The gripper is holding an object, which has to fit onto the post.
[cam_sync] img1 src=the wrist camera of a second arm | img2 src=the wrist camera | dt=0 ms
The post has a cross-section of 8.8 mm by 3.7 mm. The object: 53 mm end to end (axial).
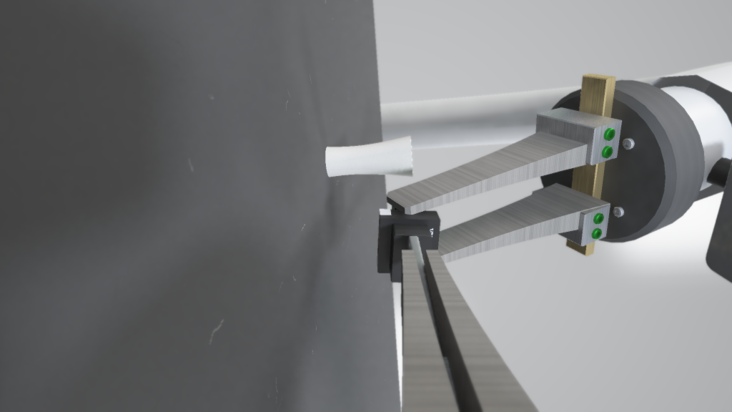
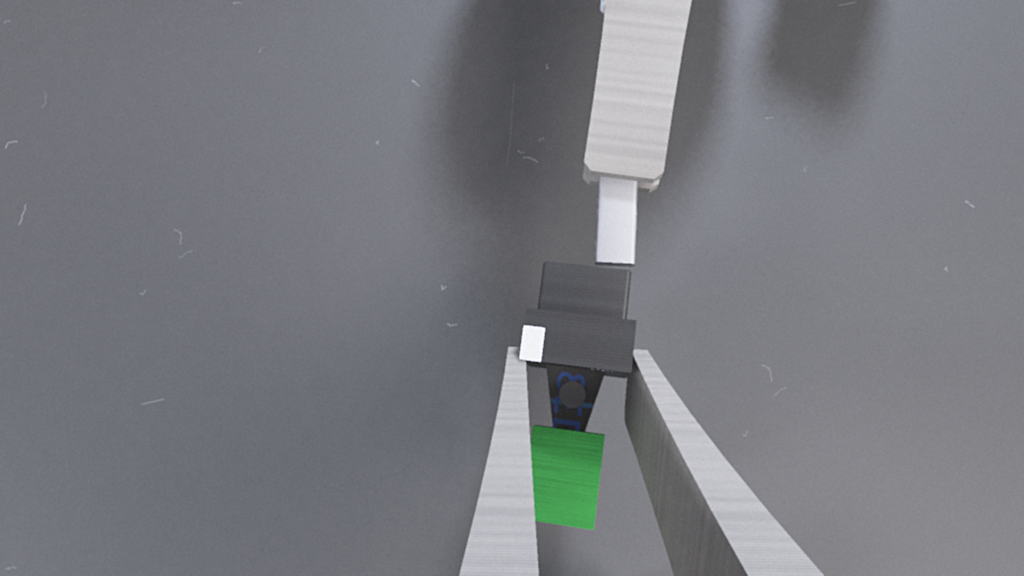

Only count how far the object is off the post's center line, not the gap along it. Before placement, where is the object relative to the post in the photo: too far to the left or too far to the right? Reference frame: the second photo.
It's too far to the left.
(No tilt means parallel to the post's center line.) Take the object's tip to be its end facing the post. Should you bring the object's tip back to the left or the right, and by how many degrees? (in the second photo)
The left, 3.7°
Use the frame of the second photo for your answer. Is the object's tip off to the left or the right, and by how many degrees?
The right, 3.7°
